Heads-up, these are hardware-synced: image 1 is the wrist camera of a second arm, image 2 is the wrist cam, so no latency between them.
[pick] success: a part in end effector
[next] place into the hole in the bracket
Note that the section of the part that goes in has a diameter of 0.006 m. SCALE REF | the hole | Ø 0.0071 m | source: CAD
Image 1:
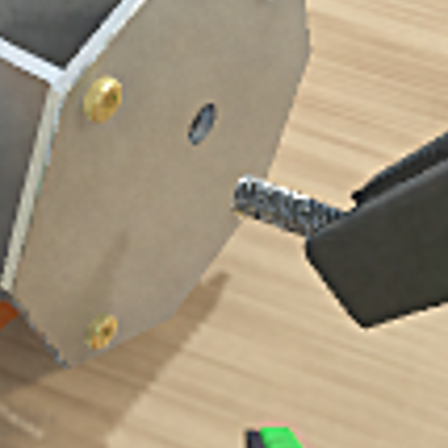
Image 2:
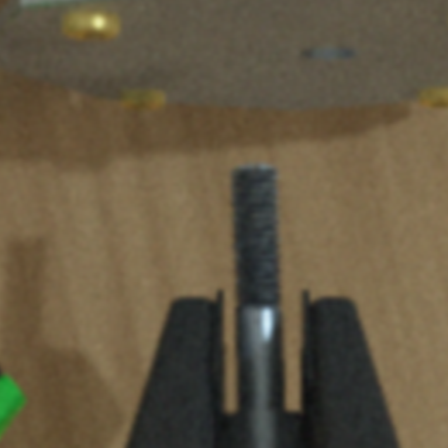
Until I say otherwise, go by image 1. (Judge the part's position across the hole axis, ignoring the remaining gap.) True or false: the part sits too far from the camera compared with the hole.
False
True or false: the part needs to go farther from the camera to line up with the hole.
True
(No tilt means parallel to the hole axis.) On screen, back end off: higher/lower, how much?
Higher, 6°
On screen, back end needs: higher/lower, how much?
Lower, 6°
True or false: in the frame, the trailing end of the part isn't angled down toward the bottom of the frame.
True
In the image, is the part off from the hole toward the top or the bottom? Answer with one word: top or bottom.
bottom
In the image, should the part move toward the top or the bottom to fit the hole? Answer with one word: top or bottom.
top
